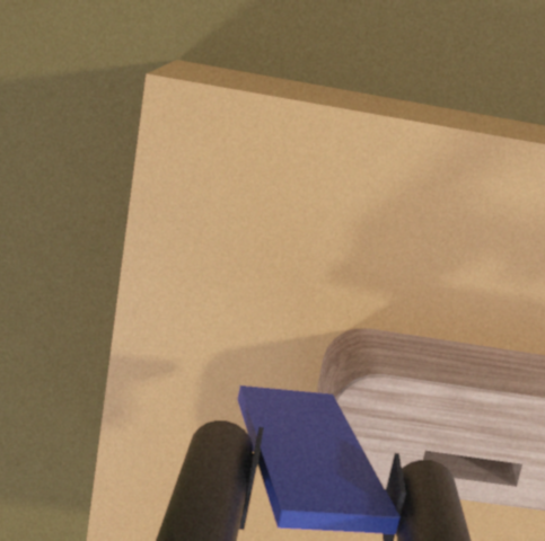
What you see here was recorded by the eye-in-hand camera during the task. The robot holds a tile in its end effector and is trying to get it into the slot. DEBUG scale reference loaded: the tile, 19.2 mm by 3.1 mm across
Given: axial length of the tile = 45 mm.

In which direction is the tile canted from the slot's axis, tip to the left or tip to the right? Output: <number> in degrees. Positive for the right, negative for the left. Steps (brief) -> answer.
Tip at (285, 396)
30 mm back along its center line: (318, 472)
If it were straight, that would be at (289, 468)
The difference has a component of 25.9 px to the right
At about 5.94 px/mm, that's 25.9 / 5.94 = 4.4 mm
Its back end leans asin(4.4 / 30) = 8° that way, so its tip points to the left
Final answer: -8

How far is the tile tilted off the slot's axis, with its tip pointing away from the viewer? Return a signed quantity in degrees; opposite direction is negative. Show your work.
If it were straight, the tile would be seen about 24° from end-on
It's seen about 28° from end-on
Its back end leans 28 - 24 = 4° away from the viewer, so its tip points toward the viewer
Final answer: -4

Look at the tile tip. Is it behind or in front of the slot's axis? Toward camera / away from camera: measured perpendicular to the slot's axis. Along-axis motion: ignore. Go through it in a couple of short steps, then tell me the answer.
Tip at (285, 396), slot at (471, 468)
Gap along the axis ≈ 5.1 mm
Pushed straight in, it lands at (284, 386)
Its miss has a component of 129.2 px toward the viewer
Scale that way ≈ 4.35 px/mm
Offset = 129.2 / 4.35 = 29.7 mm
Final answer: In front

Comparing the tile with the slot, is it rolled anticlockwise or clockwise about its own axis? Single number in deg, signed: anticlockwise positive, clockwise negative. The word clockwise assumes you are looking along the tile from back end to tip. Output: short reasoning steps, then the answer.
Across its tip, its midline runs from (238, 392) to (331, 400)
Matched to the slot, that would run from (238, 392) to (331, 399)
So it's rolled about 1° clockwise
Final answer: -1

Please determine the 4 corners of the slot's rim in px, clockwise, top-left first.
(425, 450), (522, 463), (516, 486), (419, 473)

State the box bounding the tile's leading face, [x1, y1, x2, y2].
[237, 384, 332, 407]

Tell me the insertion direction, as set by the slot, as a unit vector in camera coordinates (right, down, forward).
[-0.06, -0.27, 0.96]

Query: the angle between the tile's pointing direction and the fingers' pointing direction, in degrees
14

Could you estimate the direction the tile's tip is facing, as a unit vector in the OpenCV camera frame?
[-0.22, -0.30, 0.93]
